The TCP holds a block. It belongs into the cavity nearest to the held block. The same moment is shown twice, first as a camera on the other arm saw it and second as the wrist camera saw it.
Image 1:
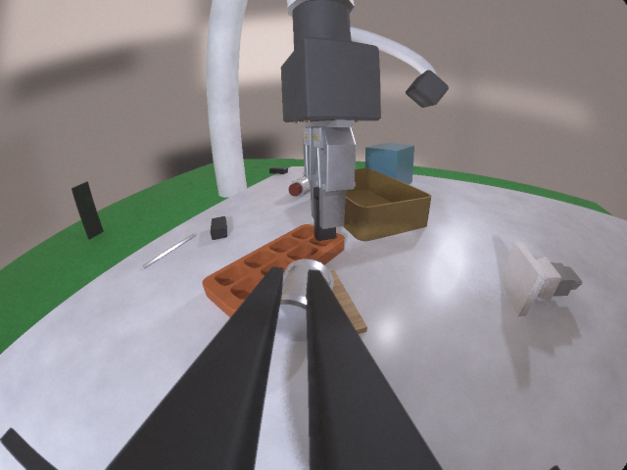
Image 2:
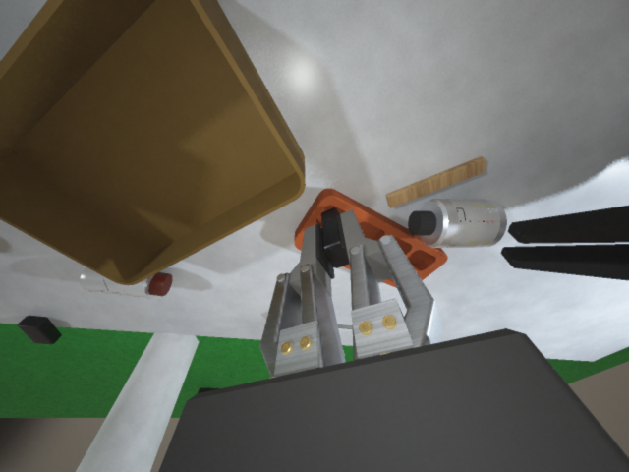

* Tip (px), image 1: (324, 237)
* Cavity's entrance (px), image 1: (323, 238)
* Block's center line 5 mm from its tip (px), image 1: (324, 232)
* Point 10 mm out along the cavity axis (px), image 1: (323, 230)
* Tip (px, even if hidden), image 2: (333, 219)
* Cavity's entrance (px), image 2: (335, 220)
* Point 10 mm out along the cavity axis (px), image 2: (337, 227)
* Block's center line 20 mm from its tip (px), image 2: (335, 234)
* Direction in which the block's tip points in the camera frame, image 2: [0.00, -0.60, 0.80]
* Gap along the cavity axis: 0.001 m
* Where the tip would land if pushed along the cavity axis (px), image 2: (333, 219)
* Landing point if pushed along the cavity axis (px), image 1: (324, 237)

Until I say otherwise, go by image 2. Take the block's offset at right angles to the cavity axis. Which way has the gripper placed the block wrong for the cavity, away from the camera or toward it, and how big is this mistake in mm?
Toward the camera, 2 mm.

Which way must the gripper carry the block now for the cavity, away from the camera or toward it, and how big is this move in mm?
Away from the camera, 2 mm.

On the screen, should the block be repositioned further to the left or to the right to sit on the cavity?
It should be repositioned further to the right.

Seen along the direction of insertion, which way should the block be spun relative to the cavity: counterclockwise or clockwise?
It should be spun counterclockwise.

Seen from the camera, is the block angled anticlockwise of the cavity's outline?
No

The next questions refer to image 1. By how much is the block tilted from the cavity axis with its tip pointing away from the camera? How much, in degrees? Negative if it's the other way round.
-2

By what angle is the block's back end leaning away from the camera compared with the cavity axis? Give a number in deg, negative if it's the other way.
2
